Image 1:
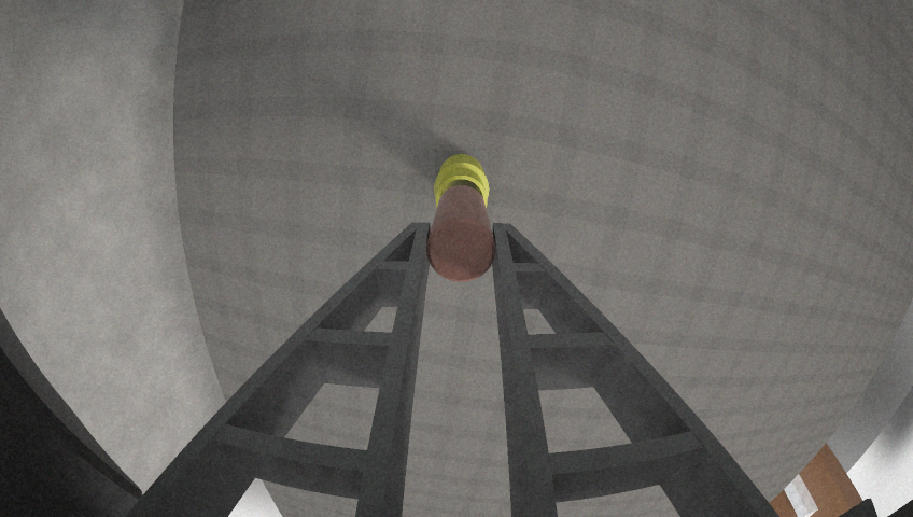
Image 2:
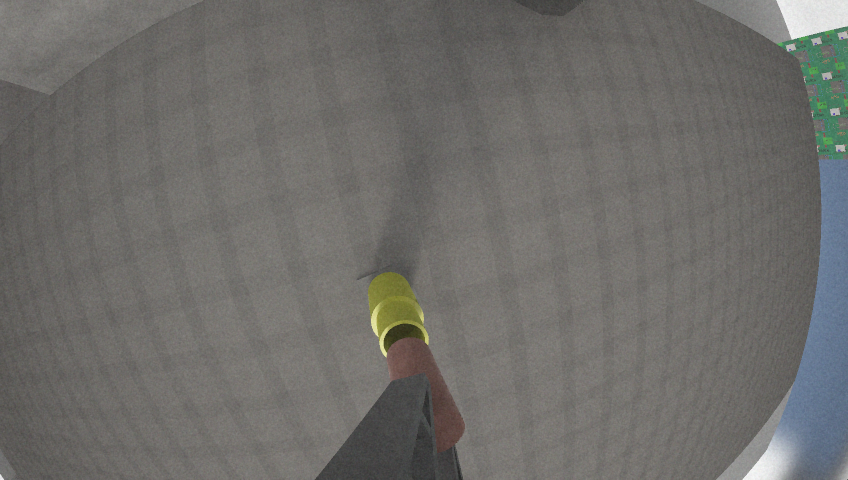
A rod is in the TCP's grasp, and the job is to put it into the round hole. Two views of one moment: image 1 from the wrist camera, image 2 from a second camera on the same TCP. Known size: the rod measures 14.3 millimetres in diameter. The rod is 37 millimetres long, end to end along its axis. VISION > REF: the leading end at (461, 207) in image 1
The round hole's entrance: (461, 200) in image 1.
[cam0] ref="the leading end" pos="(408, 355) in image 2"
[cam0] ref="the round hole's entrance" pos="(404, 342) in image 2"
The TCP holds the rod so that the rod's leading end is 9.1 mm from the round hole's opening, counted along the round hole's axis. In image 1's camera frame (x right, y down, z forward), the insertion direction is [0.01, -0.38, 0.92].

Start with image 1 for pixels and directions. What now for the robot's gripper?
It's lined up and straight, so guide it straight in.
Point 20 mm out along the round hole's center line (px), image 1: (461, 217)
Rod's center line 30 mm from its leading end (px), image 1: (461, 240)
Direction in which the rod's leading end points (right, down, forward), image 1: [0.02, -0.38, 0.92]
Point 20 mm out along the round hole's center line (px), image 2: (414, 374)
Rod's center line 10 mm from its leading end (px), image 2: (413, 372)
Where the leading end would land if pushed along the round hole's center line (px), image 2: (404, 342)
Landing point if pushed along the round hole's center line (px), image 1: (461, 200)
